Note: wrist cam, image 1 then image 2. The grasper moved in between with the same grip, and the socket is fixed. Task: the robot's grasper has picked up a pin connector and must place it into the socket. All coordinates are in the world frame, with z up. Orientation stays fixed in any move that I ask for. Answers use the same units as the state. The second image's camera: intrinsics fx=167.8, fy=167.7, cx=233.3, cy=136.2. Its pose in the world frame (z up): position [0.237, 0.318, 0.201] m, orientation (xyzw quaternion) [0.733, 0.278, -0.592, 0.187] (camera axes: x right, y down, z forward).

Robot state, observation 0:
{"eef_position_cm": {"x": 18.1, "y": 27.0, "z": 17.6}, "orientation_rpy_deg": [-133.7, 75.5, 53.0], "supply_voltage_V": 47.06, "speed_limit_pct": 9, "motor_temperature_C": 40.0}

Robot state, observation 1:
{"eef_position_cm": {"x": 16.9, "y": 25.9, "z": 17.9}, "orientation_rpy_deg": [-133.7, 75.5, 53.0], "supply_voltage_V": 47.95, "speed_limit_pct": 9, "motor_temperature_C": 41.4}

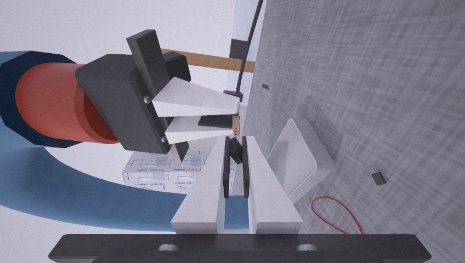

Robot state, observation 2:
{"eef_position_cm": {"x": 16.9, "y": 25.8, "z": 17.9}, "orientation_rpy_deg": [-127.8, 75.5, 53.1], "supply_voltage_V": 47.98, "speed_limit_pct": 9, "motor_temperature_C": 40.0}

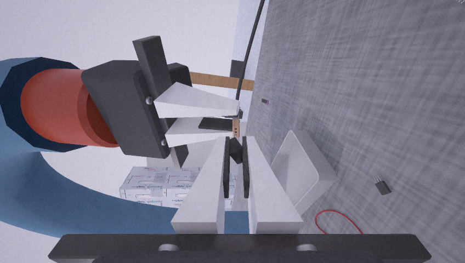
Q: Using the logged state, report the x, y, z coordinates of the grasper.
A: {"x": 16.9, "y": 25.8, "z": 17.9}

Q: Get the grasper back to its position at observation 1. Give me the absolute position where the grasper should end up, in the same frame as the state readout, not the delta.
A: {"x": 16.9, "y": 25.9, "z": 17.9}

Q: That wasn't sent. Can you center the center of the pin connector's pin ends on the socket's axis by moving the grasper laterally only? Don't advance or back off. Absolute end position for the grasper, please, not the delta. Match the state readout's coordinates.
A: {"x": 16.9, "y": 25.6, "z": 17.9}
